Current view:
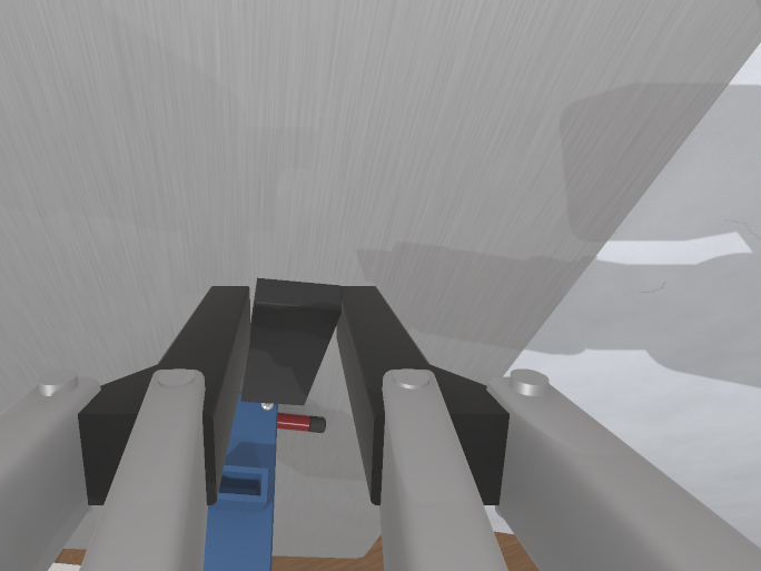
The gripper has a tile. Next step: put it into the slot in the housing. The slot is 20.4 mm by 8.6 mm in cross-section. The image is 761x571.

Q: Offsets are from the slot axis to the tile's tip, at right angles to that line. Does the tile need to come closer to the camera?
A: No.
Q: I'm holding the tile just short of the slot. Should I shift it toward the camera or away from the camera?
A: I should shift it away from the camera.
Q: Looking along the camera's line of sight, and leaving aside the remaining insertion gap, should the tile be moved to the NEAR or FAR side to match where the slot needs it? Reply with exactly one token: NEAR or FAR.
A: FAR
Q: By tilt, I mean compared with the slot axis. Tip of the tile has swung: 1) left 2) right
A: 2
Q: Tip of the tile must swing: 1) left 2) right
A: 1
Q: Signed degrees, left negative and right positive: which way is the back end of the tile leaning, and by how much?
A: -1.6°
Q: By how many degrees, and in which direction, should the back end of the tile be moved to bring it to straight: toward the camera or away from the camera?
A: 3.8°, away from the camera
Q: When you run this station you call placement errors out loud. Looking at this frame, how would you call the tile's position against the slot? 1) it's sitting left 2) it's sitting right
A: 2
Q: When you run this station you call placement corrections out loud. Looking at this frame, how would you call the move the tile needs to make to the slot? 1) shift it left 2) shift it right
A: 1
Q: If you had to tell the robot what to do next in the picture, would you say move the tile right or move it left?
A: I'd say move it left.
